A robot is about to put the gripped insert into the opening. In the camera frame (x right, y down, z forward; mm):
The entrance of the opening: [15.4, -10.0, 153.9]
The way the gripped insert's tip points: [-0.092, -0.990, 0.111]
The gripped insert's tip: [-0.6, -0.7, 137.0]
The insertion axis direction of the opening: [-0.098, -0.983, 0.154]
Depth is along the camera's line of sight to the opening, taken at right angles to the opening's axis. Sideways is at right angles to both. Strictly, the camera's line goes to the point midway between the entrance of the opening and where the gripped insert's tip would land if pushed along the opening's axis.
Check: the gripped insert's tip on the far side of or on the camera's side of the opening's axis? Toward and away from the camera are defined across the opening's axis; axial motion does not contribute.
camera's side
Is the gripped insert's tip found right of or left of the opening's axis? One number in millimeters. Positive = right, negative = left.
-15.9
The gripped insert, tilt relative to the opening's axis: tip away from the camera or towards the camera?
towards
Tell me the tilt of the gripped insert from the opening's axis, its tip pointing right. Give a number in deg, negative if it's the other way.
0.5
